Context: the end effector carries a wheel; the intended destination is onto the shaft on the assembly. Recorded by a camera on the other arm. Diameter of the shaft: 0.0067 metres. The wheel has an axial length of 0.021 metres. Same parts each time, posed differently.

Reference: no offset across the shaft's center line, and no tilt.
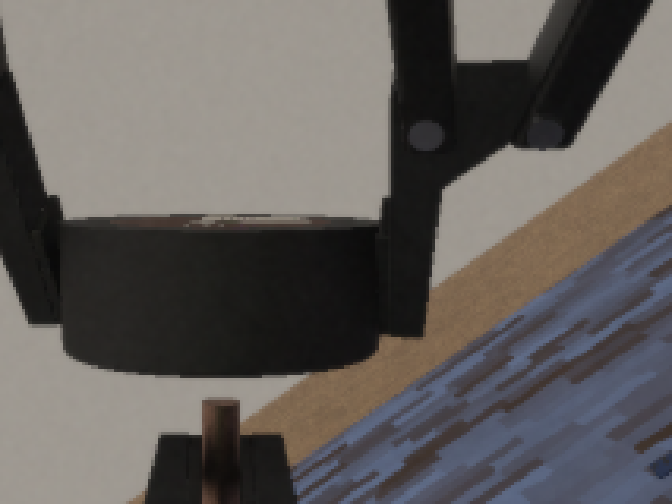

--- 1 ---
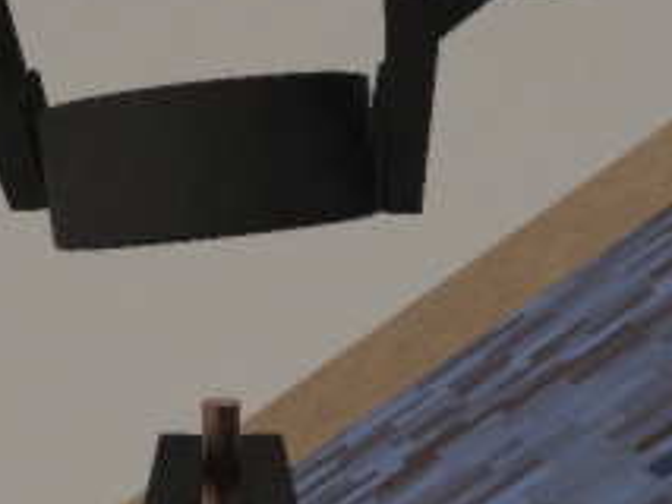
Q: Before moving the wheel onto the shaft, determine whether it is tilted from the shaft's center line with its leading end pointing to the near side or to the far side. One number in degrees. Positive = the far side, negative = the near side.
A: -1
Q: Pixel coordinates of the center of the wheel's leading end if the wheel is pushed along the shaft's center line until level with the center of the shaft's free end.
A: [216, 404]
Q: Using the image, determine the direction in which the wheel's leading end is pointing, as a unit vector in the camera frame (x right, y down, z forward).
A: [0.11, 0.97, 0.20]

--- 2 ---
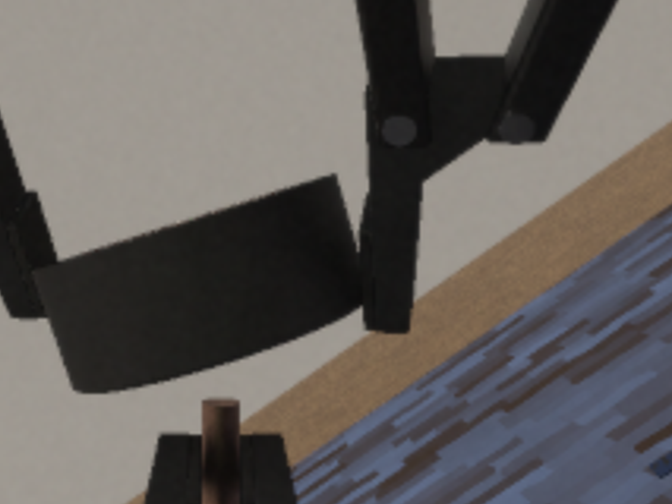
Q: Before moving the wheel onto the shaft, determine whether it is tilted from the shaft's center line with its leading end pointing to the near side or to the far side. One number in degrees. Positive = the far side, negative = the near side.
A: -2
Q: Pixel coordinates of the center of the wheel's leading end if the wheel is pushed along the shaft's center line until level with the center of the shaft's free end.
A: [221, 400]
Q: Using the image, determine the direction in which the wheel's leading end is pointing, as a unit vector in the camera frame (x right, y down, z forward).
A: [0.30, 0.93, 0.19]

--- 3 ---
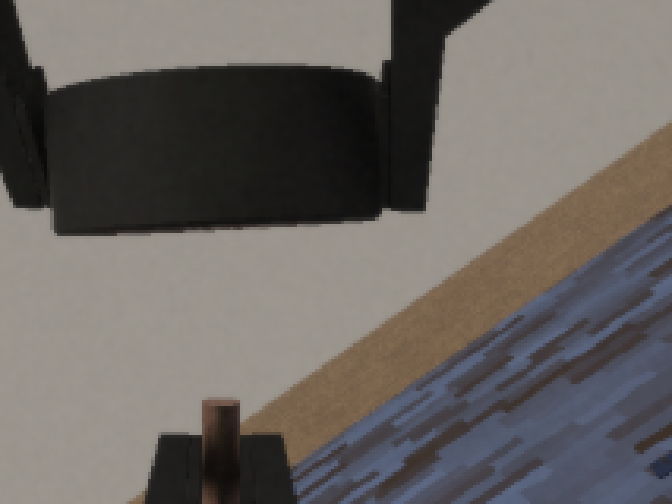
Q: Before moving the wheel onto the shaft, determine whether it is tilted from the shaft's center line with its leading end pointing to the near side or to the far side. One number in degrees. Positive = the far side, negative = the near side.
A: -4
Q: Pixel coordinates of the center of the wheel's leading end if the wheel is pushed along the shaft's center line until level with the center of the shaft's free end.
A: [217, 405]
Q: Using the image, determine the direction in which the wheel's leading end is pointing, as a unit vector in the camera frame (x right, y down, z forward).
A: [0.05, 0.99, 0.16]

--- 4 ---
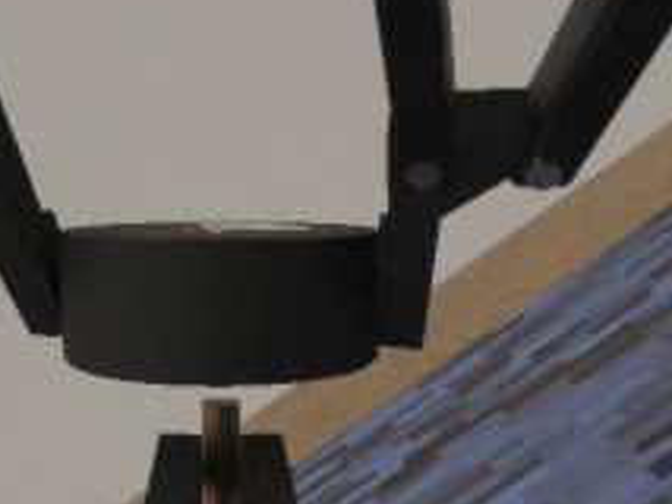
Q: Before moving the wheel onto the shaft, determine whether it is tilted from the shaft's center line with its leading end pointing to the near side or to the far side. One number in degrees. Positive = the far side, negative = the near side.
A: 0
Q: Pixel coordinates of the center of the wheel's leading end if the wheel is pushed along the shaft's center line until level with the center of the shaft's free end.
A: [220, 402]
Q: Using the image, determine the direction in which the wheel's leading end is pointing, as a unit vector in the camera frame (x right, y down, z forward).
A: [0.00, 0.97, 0.22]

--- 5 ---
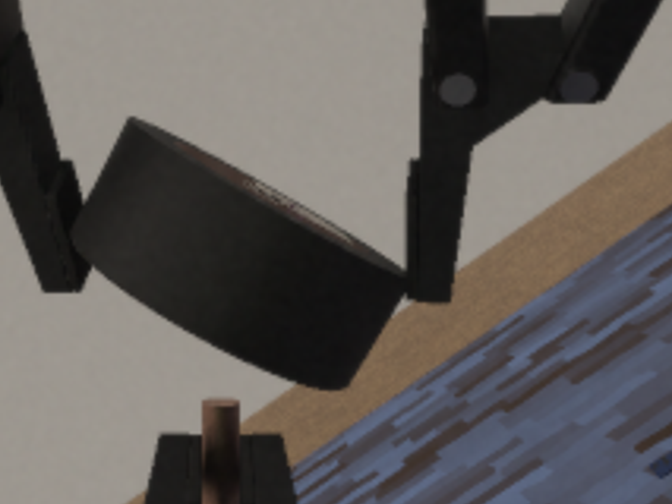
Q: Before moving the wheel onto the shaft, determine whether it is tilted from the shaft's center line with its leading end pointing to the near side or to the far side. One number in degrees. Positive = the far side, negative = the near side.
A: +4
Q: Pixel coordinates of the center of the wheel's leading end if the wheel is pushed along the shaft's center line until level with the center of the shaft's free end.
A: [210, 401]
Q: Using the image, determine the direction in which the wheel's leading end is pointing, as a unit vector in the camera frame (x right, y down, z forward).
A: [-0.48, 0.84, 0.25]
